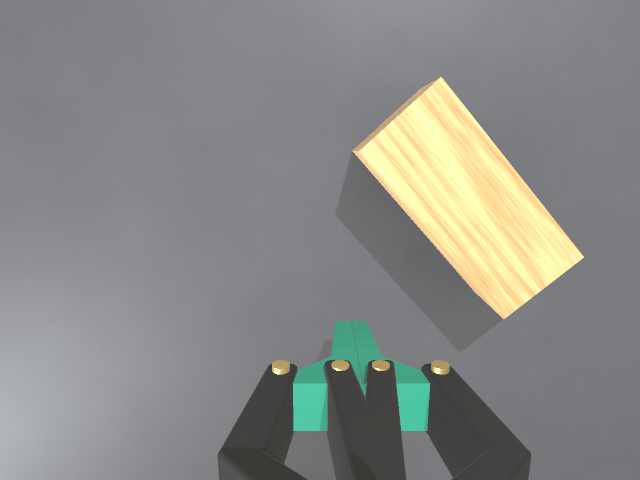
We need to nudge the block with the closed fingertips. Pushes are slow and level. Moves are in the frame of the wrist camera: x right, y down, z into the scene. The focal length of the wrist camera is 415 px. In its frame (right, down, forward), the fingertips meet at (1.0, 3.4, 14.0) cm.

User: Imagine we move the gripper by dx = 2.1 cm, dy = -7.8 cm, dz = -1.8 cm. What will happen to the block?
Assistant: It slides, and turns clockwise by about 40° (seen from above).
